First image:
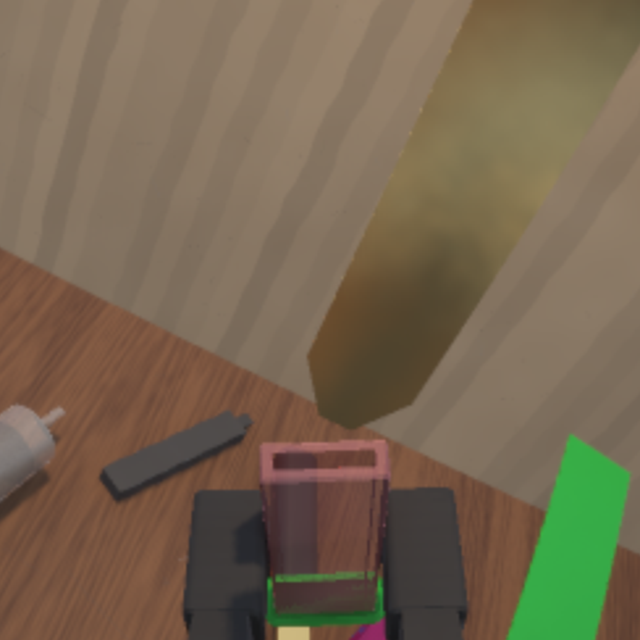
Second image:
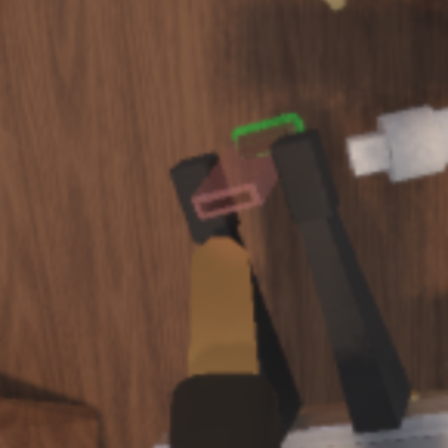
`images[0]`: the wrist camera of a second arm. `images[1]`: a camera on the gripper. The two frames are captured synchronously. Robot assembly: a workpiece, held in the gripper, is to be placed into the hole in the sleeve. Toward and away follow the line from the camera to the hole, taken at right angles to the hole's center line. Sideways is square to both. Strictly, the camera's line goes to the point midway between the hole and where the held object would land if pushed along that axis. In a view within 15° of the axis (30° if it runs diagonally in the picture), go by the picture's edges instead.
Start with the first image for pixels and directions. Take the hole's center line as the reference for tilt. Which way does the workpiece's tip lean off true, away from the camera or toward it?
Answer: Away
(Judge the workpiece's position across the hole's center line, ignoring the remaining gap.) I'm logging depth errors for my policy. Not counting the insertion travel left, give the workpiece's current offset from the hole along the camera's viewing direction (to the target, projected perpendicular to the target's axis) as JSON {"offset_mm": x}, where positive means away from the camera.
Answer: {"offset_mm": -3.1}
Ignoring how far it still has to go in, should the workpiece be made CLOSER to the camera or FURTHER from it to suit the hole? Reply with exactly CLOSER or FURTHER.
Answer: FURTHER
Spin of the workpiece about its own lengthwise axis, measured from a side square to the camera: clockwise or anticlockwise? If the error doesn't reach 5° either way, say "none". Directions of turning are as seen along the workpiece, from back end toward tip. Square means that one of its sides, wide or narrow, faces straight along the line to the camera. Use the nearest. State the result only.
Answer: Anticlockwise
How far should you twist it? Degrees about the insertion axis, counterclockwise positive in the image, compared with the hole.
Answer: +20
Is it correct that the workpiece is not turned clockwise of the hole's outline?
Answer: No
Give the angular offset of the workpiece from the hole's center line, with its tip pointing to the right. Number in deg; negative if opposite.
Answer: -17
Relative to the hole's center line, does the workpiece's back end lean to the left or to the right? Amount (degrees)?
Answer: 17° right
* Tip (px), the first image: (336, 420)
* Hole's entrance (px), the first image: (324, 459)
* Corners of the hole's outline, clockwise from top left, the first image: (272, 452), (375, 449), (377, 466), (272, 470)
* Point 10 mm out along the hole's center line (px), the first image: (324, 407)
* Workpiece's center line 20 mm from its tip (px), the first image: (407, 292)
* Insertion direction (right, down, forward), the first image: [0.00, 0.66, 0.75]
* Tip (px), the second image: (220, 239)
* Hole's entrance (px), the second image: (225, 202)
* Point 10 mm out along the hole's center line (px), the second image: (212, 223)
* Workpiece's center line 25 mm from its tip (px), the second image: (221, 295)
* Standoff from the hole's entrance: 11.9 mm
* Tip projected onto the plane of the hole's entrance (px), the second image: (235, 214)
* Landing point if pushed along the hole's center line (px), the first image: (335, 483)
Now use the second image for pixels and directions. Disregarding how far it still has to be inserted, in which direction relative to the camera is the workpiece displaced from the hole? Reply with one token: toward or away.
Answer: away
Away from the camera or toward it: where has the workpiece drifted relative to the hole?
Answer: Away from it
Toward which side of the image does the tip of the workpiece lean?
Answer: Left
